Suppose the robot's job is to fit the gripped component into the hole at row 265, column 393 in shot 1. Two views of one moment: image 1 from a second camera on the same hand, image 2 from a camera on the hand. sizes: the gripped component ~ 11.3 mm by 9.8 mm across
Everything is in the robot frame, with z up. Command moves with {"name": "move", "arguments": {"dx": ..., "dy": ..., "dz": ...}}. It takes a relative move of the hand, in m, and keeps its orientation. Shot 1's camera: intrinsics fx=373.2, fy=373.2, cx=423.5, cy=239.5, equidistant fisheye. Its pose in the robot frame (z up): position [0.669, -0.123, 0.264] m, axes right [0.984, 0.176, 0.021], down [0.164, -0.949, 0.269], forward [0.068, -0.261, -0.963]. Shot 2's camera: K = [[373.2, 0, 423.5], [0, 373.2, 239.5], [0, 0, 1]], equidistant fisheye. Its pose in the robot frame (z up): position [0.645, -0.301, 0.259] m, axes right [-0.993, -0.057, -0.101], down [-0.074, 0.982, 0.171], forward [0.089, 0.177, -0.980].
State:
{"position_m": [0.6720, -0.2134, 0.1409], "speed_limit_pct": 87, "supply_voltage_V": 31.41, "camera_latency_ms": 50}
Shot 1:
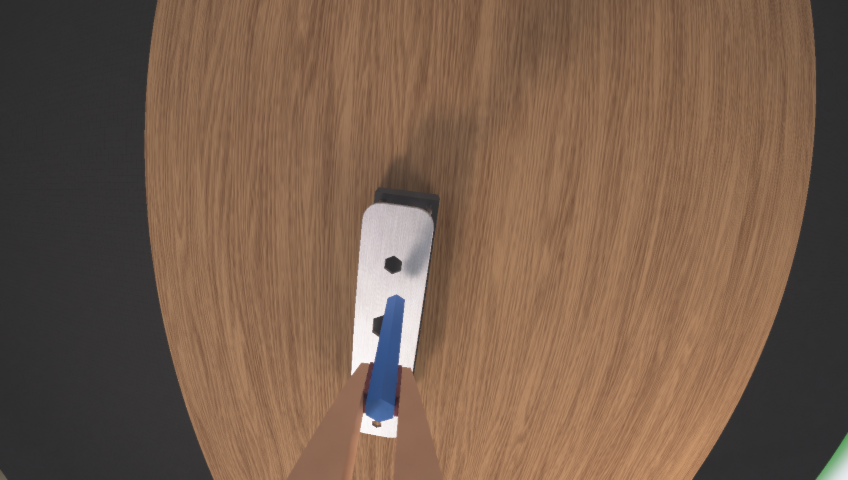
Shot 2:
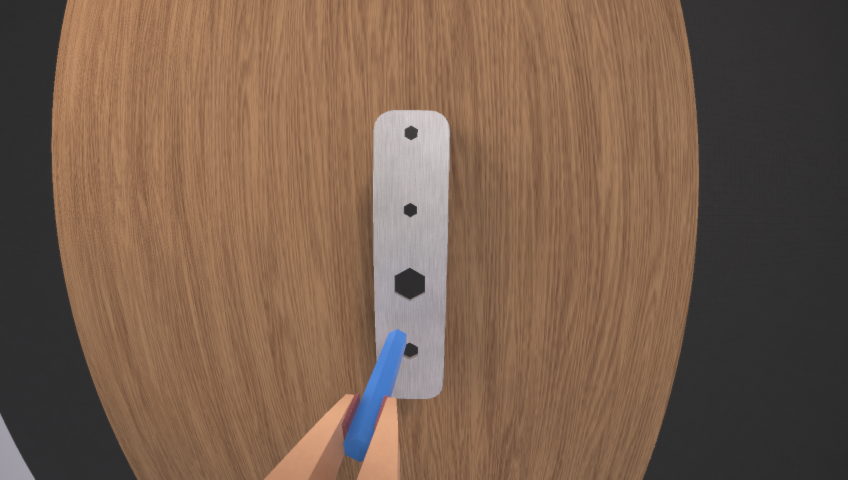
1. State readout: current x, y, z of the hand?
[0.6720, -0.2134, 0.1409]
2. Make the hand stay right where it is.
{"name": "move", "arguments": {"dx": 0.0000, "dy": 0.0000, "dz": 0.0000}}
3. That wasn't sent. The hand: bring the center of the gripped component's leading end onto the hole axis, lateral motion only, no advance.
{"name": "move", "arguments": {"dx": -0.0066, "dy": 0.0160, "dz": -0.0006}}
